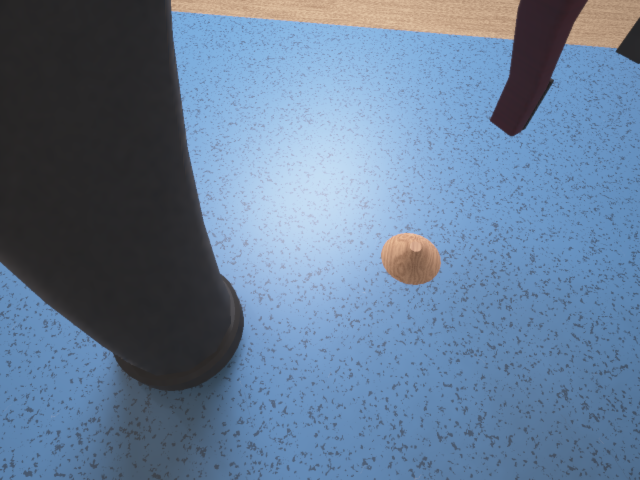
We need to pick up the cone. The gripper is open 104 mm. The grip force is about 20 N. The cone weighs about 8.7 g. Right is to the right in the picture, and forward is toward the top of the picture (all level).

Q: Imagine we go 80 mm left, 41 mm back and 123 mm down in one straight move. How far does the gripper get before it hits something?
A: All the way
